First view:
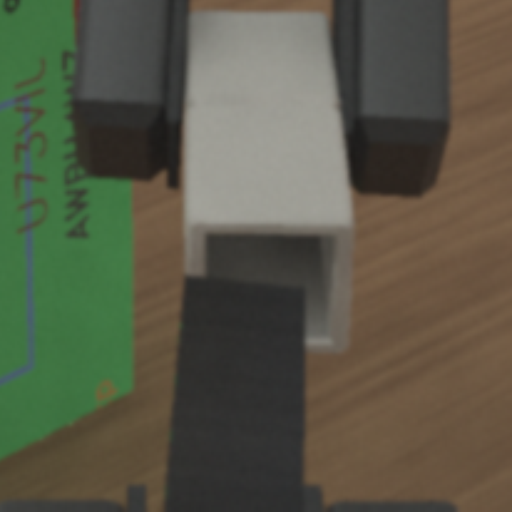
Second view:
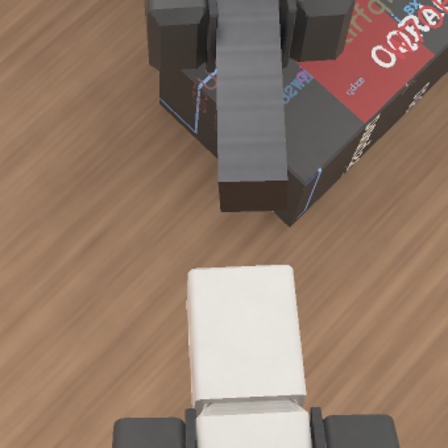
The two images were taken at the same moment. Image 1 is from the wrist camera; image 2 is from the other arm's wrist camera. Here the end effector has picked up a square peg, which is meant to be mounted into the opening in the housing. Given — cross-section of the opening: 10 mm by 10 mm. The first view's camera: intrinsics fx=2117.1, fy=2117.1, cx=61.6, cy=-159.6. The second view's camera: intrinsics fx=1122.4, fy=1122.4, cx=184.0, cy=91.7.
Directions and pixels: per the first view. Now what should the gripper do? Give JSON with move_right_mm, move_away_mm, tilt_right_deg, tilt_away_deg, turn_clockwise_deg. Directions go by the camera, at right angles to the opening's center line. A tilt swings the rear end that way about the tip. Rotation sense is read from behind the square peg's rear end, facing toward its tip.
{"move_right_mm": 2.4, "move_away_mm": 4.3, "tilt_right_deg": 3, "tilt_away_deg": 0, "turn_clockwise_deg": -4}
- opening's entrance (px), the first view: (268, 288)
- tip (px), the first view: (239, 329)
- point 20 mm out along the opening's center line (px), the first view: (278, 464)
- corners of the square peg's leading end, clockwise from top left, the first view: (184, 274), (305, 287), (293, 383), (174, 370)
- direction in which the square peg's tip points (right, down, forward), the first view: [0.11, -0.43, 0.90]
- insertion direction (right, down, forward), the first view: [0.05, -0.42, 0.90]
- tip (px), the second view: (253, 196)
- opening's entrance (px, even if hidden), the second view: (237, 285)
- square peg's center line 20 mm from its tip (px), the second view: (248, 67)
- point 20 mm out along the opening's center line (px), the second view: (226, 147)
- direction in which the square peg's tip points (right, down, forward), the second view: [0.00, 0.85, -0.53]
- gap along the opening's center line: 10.4 mm
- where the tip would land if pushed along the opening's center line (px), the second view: (260, 271)
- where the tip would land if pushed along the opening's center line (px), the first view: (236, 244)
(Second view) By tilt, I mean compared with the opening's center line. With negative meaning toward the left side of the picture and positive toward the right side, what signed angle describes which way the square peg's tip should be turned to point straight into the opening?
+3°
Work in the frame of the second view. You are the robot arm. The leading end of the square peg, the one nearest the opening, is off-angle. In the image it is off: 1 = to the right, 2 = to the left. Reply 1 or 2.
2
